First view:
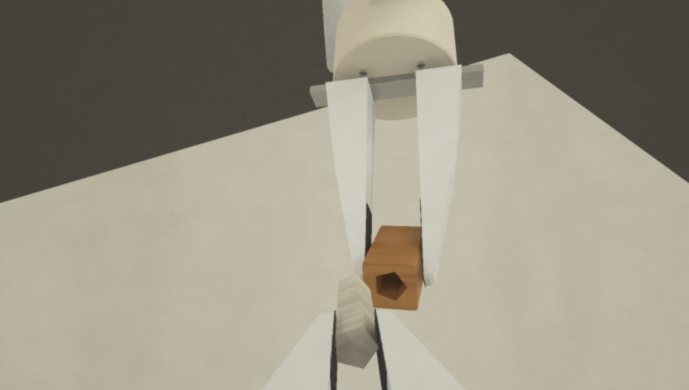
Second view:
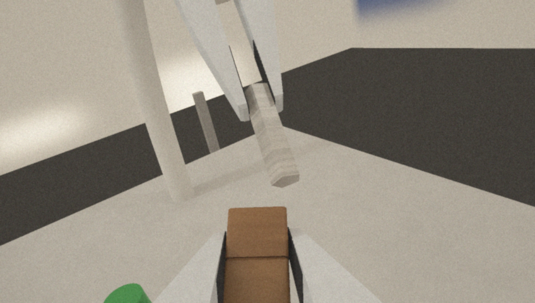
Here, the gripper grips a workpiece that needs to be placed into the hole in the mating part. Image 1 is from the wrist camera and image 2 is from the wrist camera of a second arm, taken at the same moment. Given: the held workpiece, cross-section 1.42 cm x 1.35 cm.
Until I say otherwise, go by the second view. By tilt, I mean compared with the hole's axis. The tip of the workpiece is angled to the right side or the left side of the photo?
It is angled to the right side.
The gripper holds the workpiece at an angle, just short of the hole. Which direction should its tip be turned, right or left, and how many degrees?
Left, 16 degrees
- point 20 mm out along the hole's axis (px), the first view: (382, 310)
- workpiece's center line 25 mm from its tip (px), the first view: (353, 312)
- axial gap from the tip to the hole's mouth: 16 mm
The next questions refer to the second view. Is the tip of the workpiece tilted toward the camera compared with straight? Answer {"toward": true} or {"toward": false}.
{"toward": false}
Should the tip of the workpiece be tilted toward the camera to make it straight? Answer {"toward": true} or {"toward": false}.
{"toward": true}
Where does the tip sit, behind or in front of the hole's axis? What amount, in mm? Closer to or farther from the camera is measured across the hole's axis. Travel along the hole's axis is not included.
7 mm in front
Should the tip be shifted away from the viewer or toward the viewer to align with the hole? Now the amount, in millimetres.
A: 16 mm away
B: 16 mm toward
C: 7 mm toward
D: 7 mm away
D
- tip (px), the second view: (286, 181)
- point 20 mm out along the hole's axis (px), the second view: (259, 181)
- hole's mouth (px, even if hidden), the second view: (259, 219)
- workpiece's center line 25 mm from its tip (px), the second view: (271, 136)
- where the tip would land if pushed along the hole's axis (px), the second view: (288, 212)
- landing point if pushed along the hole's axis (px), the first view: (361, 273)
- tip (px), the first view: (352, 290)
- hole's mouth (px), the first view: (389, 286)
